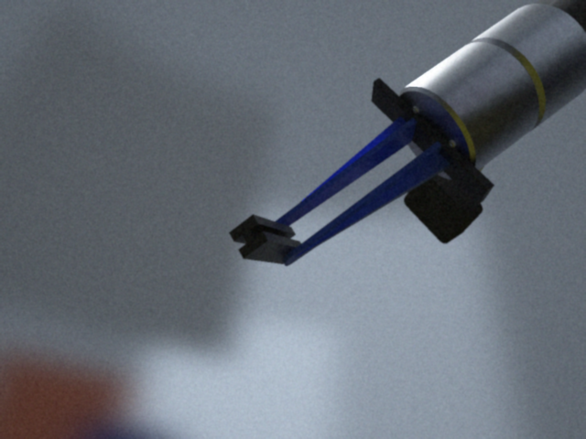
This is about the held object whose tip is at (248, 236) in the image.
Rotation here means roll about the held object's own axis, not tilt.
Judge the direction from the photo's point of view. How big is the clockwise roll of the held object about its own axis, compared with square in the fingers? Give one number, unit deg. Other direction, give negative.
7.5

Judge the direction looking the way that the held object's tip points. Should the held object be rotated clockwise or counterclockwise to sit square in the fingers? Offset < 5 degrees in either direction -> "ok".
clockwise

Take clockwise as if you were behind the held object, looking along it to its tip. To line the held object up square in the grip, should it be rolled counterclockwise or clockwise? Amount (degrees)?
clockwise, 7.5 degrees

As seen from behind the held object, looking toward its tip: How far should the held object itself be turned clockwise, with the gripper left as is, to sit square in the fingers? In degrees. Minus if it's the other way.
7.5
